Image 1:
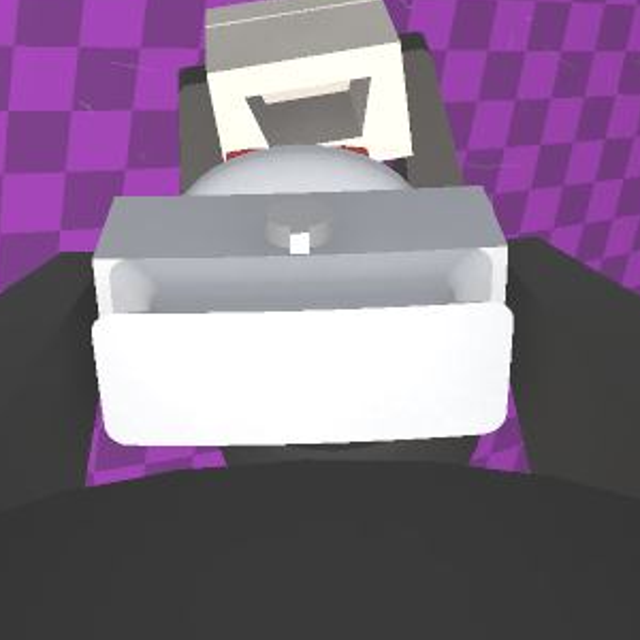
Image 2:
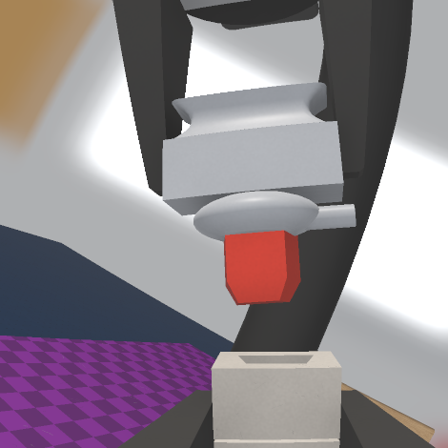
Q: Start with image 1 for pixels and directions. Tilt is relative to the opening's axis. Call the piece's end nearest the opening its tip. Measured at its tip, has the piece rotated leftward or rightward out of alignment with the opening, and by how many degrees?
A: Rightward, 3°
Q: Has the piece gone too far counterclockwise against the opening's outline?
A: No
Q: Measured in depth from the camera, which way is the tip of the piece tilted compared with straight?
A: Away from the camera
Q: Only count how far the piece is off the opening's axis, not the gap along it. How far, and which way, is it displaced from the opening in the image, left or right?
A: 4 mm left
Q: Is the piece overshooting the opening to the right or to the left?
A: left
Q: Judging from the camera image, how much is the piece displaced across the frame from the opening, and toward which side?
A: 4 mm toward the left
